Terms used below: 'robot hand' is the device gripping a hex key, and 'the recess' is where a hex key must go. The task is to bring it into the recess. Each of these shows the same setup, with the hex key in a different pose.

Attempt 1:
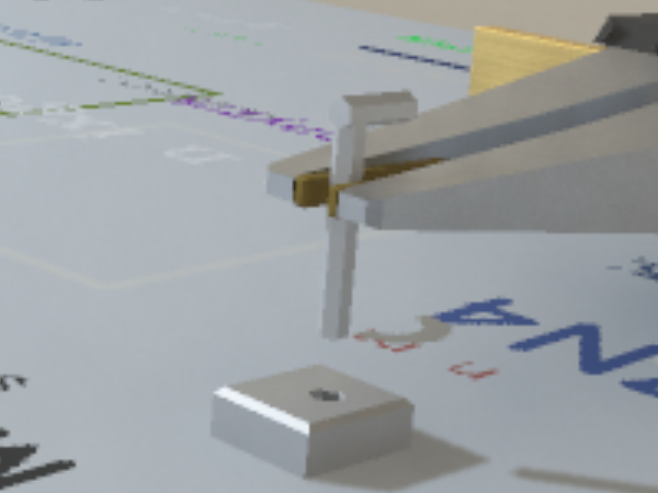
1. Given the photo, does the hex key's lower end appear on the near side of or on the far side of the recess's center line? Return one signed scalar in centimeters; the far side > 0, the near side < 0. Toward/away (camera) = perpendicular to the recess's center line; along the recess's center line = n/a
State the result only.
0.00
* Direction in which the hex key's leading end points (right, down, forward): [-0.08, 0.98, 0.17]

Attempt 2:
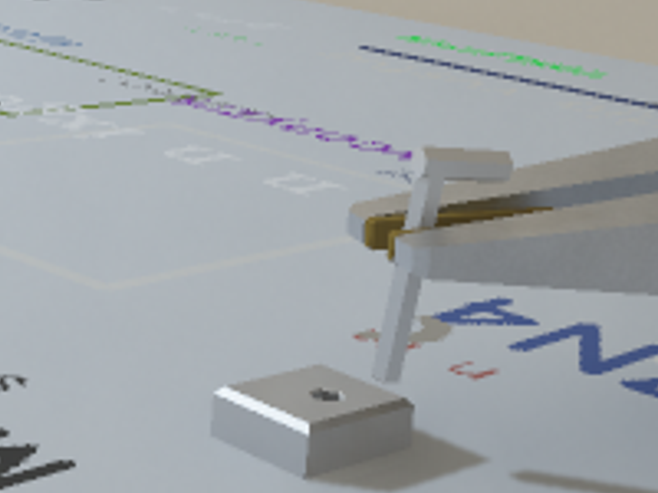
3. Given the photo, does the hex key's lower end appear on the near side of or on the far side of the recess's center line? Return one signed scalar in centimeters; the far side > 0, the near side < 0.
-0.19
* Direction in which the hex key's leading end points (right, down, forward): [-0.19, 0.94, 0.27]

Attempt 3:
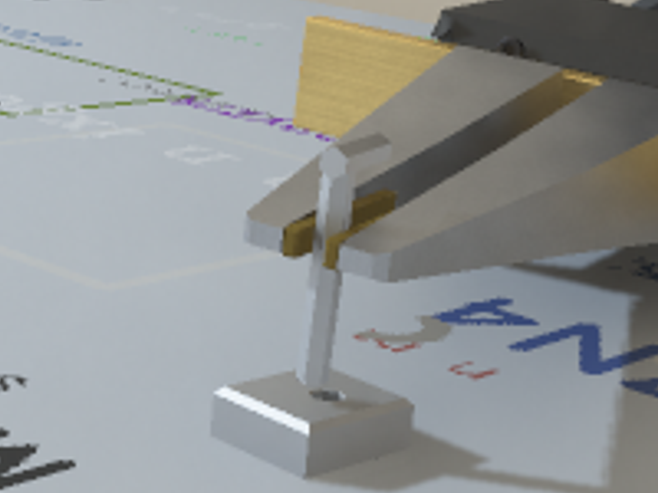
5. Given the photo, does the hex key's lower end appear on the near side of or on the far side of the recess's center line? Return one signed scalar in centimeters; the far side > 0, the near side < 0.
-0.23
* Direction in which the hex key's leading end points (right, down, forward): [-0.13, 0.97, 0.21]

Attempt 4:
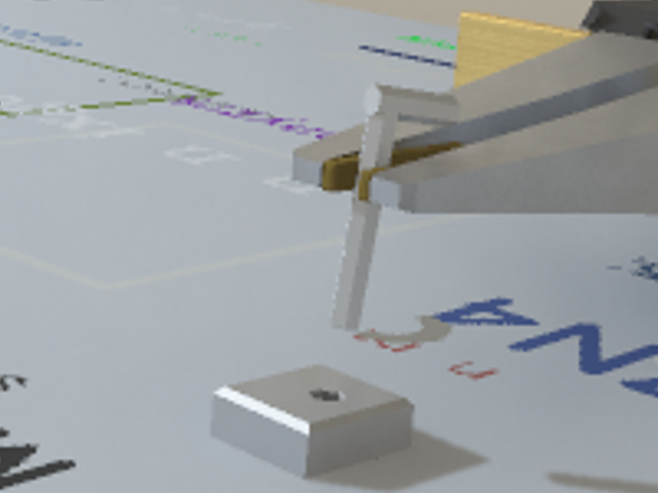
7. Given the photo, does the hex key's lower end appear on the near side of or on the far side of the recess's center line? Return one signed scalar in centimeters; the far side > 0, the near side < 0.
-0.04
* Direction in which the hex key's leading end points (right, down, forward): [-0.18, 0.98, 0.07]

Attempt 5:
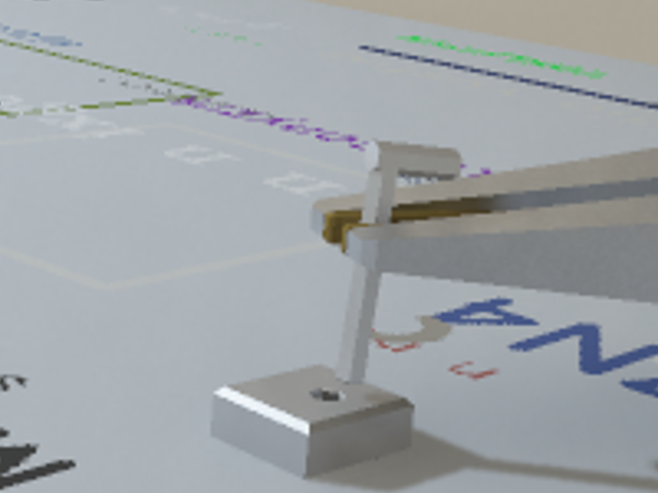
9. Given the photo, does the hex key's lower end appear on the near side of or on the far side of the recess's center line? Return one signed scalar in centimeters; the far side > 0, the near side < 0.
+0.08
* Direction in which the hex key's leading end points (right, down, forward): [-0.16, 0.98, 0.08]
